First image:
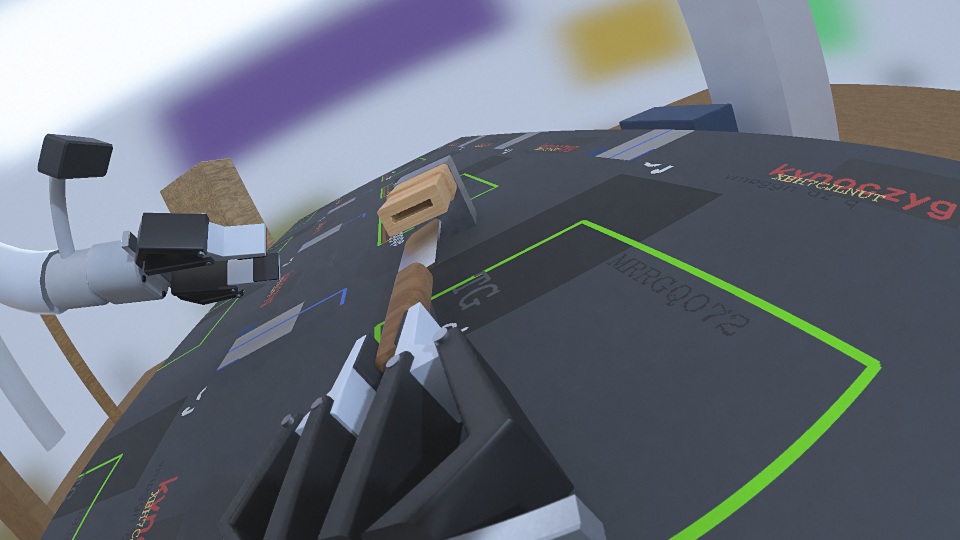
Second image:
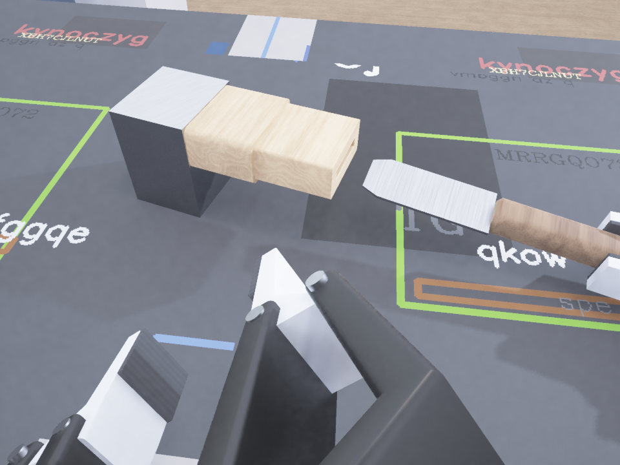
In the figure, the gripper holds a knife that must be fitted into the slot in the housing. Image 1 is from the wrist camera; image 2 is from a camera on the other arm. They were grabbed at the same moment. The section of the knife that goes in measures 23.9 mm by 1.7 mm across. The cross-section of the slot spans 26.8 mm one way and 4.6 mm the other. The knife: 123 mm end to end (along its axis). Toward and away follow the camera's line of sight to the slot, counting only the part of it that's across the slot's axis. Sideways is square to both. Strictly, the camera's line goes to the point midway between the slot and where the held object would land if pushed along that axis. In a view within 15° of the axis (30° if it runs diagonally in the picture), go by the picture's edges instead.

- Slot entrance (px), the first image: (411, 211)
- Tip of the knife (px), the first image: (424, 226)
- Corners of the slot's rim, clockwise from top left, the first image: (390, 216), (429, 199), (433, 205), (394, 223)
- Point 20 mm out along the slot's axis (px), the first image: (406, 220)
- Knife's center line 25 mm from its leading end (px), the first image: (421, 244)
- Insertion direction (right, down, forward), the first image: [0.00, -0.39, 0.92]
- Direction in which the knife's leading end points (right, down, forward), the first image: [-0.05, -0.47, 0.88]
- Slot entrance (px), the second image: (345, 158)
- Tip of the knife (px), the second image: (367, 172)
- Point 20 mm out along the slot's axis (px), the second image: (387, 168)
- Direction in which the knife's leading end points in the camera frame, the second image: [-0.93, -0.33, 0.15]
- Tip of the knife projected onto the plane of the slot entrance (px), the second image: (347, 167)
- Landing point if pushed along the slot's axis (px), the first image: (426, 221)
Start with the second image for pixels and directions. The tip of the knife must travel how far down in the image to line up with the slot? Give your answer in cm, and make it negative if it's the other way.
-0.4
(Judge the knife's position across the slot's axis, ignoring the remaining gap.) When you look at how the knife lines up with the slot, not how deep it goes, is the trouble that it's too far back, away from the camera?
Yes
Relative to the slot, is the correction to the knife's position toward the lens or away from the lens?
Toward the lens
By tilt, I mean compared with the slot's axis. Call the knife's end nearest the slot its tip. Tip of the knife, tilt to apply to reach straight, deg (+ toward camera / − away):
-4°
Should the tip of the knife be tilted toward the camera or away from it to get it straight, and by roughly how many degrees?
Away from the camera, 4°
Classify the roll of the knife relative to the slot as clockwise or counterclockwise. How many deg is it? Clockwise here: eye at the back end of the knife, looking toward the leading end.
Counterclockwise, 10 degrees
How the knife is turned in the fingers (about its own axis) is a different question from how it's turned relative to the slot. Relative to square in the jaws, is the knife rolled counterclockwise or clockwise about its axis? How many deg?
0 degrees
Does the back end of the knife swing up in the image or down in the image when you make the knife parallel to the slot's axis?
Up
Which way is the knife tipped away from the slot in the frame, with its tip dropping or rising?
rising
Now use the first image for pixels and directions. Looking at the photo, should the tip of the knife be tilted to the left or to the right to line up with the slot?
To the right.
